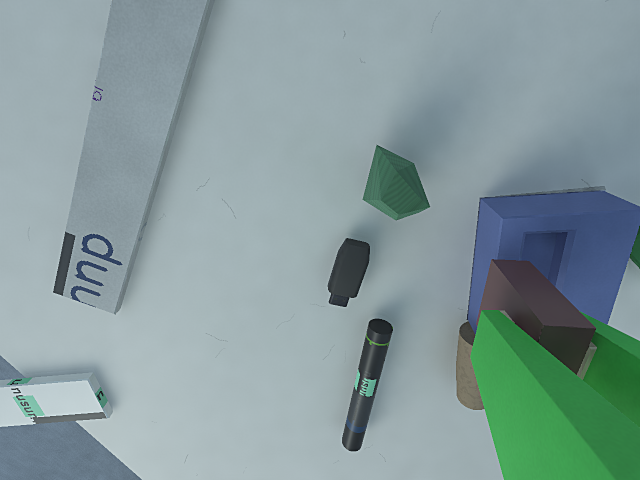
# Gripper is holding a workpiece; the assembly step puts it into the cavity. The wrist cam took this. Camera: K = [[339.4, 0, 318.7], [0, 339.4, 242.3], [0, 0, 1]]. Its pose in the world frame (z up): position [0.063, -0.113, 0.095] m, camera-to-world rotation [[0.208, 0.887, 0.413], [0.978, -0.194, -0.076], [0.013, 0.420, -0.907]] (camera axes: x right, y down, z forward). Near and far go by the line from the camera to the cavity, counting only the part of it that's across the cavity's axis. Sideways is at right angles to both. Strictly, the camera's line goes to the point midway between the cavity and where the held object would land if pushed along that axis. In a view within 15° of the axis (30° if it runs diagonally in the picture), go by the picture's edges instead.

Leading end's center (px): (501,293)
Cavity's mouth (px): (541,271)
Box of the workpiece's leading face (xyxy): [475, 258, 529, 326]
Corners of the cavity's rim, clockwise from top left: (527,235), (570,233), (554,304), (515,305)
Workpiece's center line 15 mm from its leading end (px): (519,319)
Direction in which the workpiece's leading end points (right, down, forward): [0.10, -0.41, 0.91]
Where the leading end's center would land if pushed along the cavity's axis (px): (495,286)
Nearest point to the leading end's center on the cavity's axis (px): (548,278)
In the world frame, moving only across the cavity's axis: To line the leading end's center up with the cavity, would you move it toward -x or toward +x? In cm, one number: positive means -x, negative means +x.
0.4
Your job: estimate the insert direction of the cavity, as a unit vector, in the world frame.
[0.01, 0.10, -0.99]
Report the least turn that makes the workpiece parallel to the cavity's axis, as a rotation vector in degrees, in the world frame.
[-1, 1, 0]
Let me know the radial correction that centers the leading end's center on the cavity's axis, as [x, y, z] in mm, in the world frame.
[-4.0, 15.4, 1.5]
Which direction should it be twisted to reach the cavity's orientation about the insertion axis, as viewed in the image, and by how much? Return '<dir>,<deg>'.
counterclockwise,5.5
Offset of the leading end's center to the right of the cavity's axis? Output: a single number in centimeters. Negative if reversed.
-1.5
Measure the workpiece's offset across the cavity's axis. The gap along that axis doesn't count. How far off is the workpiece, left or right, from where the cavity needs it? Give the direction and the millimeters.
15 mm left
